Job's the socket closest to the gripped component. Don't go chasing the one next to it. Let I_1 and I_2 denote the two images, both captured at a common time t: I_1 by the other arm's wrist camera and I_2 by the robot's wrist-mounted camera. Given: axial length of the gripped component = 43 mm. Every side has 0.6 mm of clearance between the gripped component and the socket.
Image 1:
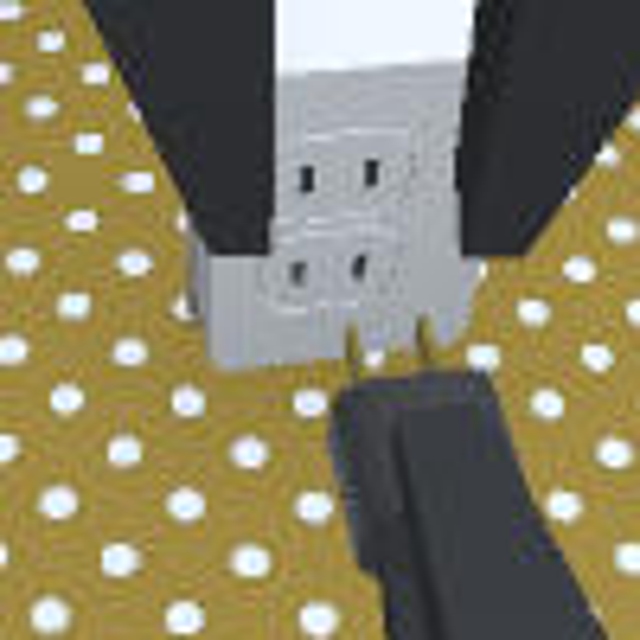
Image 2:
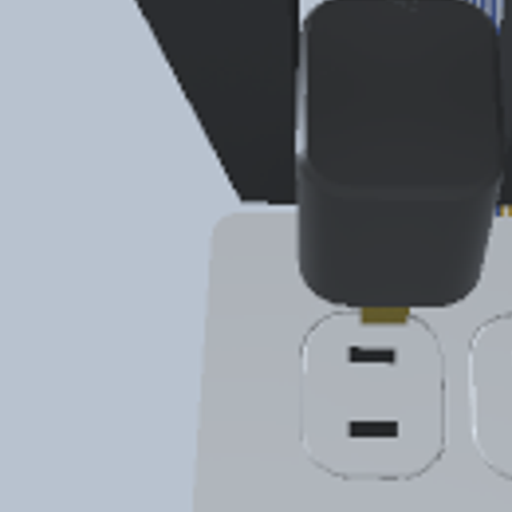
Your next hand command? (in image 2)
It's lined up and straight, so slide it straight in.

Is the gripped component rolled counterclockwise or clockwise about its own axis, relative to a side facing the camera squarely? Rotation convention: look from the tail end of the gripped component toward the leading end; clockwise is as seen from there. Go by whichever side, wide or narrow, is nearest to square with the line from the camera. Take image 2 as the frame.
counterclockwise

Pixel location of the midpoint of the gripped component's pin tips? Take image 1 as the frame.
(384, 329)

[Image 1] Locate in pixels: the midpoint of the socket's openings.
(339, 176)

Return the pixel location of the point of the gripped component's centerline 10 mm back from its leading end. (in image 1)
(397, 374)

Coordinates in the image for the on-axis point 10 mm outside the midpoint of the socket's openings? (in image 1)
(350, 214)

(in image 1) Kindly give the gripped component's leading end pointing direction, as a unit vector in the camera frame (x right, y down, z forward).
[-0.18, -0.74, 0.65]

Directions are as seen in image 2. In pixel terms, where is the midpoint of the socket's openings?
(372, 391)

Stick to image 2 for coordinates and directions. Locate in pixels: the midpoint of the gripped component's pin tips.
(382, 278)

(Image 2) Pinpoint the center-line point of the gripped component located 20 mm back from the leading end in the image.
(389, 200)

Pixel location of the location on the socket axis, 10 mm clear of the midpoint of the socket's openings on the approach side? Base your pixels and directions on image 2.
(375, 364)

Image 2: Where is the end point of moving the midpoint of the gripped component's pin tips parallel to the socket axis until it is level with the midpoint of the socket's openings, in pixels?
(372, 392)

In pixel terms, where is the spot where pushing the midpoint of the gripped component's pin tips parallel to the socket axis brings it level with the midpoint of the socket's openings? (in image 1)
(338, 177)

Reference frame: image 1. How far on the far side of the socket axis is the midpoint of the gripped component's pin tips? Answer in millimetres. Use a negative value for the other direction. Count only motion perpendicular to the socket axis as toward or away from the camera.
0.0

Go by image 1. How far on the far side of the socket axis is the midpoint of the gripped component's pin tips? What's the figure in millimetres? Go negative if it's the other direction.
0.0

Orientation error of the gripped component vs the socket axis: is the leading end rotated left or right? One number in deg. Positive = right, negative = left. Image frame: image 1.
0.1
